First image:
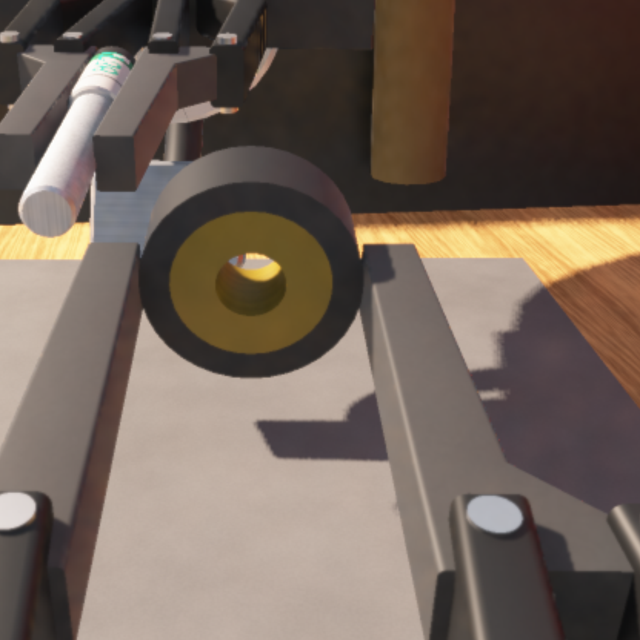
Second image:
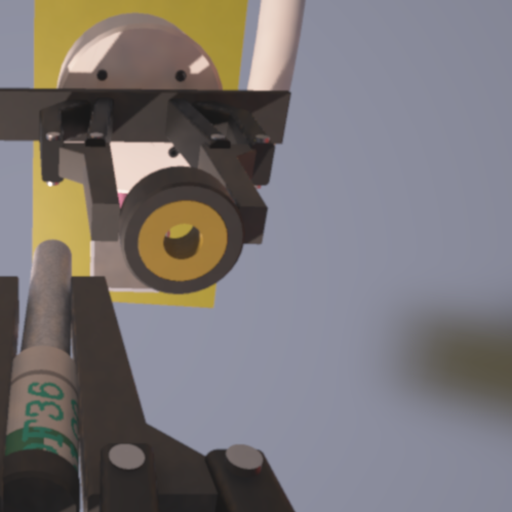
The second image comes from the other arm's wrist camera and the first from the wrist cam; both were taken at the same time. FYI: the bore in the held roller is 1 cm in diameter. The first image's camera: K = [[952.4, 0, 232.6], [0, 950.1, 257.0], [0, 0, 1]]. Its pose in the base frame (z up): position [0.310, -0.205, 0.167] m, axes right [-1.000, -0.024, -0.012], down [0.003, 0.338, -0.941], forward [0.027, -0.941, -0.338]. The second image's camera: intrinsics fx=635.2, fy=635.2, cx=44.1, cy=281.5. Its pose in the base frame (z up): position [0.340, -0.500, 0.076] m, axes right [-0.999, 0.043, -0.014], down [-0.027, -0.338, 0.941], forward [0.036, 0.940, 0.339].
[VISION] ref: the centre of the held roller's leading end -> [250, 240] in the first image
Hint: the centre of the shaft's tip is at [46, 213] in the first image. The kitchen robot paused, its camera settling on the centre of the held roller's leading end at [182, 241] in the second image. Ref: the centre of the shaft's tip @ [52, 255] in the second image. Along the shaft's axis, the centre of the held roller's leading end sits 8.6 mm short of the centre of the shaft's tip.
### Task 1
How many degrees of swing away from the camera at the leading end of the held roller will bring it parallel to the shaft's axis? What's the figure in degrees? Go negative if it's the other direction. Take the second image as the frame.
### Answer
0

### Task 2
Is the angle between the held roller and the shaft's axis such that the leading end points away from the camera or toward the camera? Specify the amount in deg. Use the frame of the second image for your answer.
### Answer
0 degrees

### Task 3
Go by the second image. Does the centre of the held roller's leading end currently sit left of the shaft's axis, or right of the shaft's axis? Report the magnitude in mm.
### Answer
right, 32 mm

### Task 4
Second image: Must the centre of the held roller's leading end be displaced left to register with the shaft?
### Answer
yes
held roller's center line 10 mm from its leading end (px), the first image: [250, 272]
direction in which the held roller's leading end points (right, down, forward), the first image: [0.02, -0.46, 0.89]
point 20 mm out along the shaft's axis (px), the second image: [55, 225]
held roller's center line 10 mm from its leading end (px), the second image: [177, 226]
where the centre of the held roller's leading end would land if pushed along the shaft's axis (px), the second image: [188, 256]
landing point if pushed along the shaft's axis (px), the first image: [251, 217]

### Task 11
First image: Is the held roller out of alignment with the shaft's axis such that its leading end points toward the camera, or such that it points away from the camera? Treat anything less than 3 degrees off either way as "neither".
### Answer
neither
